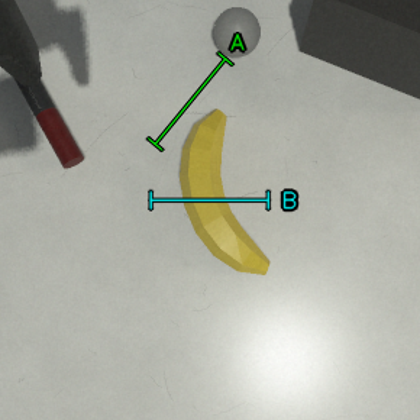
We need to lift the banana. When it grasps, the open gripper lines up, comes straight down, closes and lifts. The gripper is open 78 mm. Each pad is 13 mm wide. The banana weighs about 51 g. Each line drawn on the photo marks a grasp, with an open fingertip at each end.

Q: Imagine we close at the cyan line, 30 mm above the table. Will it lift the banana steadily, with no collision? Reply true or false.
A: false
